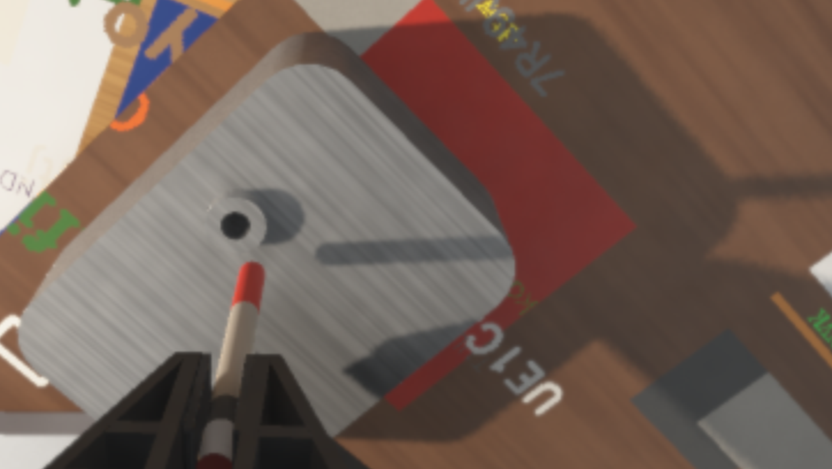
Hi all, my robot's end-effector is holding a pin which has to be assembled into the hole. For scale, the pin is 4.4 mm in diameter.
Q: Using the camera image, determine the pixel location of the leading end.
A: (252,273)

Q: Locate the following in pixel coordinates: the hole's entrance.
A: (235,225)

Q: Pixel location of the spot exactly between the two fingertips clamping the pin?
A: (229,393)

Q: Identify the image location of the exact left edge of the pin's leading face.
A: (239,270)

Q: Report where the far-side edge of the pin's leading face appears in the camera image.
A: (249,284)

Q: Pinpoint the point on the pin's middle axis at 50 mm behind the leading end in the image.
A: (219,444)

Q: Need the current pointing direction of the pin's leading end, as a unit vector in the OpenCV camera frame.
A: [0.00, -0.32, 0.95]

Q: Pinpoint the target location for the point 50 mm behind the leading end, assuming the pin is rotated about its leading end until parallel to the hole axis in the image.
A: (217,456)

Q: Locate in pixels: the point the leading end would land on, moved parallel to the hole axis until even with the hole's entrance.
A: (254,264)

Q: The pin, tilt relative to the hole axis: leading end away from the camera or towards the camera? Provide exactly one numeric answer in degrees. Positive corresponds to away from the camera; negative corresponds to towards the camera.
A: 2

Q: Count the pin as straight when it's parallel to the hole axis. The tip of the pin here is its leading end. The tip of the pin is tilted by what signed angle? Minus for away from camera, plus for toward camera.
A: -2°

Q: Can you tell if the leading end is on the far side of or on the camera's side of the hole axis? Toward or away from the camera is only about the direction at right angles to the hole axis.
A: Far side

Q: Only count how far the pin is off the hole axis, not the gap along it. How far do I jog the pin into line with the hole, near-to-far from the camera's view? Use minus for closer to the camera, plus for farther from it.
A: -6.4 mm
